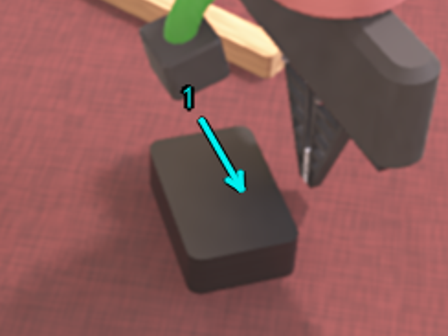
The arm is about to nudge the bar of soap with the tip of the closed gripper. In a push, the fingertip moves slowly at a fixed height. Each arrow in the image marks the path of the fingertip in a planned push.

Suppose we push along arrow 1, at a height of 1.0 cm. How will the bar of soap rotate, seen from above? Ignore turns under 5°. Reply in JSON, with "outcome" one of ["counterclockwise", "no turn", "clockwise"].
{"outcome": "clockwise"}
